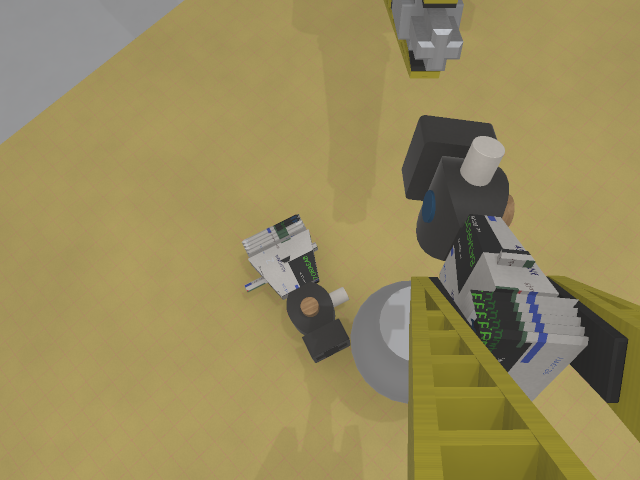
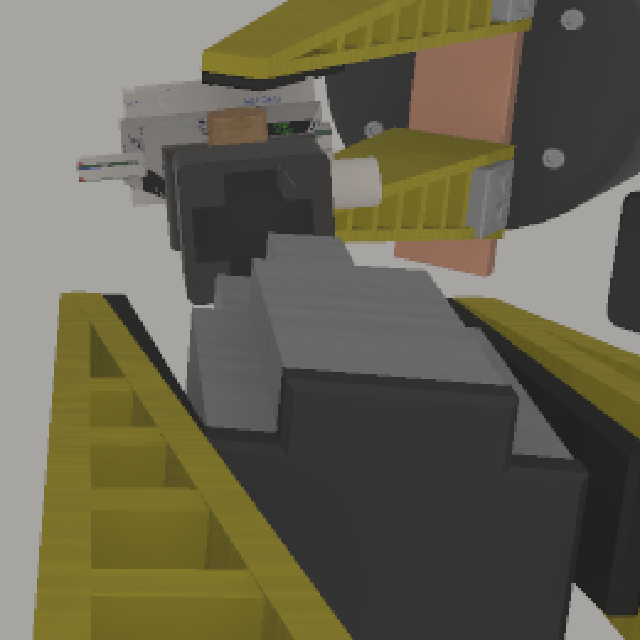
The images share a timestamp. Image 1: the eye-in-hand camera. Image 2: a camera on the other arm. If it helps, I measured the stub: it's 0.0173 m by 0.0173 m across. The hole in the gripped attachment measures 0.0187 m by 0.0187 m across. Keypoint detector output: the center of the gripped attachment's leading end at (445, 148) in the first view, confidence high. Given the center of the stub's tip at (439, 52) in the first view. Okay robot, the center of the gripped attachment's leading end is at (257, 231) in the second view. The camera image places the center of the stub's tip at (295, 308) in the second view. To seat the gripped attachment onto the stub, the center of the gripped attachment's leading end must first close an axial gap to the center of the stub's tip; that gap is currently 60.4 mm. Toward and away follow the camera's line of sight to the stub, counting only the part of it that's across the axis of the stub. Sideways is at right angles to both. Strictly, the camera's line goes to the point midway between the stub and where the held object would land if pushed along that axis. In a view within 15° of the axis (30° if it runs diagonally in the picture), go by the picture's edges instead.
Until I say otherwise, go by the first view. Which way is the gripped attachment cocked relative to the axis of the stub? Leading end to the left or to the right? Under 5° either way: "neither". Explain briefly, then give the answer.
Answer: Leading end at (445, 148)
50 mm back along its center line: (476, 279)
If it were straight, that would be at (478, 276)
The difference has a component of 3.5 px to the left
At about 4.21 px/mm, that's 3.5 / 4.21 = 0.8 mm
Its back end leans asin(0.8 / 50) = 1° that way, so its leading end points to the right
Answer: neither
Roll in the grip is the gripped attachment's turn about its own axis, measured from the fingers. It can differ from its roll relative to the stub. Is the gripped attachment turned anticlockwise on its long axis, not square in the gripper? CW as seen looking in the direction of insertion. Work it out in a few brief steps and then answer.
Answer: Across its leading end, its midline runs from (409, 144) to (480, 152)
Square in the fingers, that would run from (408, 148) to (481, 148)
So it's rolled about 8° clockwise
Answer: No
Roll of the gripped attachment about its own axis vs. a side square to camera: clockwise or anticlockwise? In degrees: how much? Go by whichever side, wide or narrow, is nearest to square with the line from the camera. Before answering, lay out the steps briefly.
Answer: Across its leading end, its midline runs from (409, 144) to (480, 152)
Square to the camera, that would run from (409, 157) to (482, 138)
So it's rolled about 28° clockwise
Answer: Clockwise, 28°
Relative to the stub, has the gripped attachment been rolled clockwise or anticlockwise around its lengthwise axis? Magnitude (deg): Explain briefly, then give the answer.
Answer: Across its leading end, its midline runs from (409, 144) to (480, 152)
Matched to the stub, that would run from (408, 148) to (481, 148)
So it's rolled about 8° clockwise
Answer: Clockwise, 8°
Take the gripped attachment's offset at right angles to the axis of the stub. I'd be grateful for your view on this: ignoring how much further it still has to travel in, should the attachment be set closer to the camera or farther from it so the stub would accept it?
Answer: farther
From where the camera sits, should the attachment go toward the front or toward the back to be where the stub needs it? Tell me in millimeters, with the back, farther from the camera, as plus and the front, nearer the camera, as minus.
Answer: +4.7 mm
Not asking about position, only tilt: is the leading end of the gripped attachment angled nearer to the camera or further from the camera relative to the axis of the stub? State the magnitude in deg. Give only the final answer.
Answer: Nearer, 1°
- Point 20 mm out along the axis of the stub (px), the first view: (448, 81)
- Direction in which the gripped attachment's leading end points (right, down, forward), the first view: [0.00, -0.75, 0.66]
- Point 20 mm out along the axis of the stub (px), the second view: (277, 255)
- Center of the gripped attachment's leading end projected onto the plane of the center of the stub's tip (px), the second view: (305, 379)
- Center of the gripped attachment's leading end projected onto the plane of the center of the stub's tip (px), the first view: (419, 48)
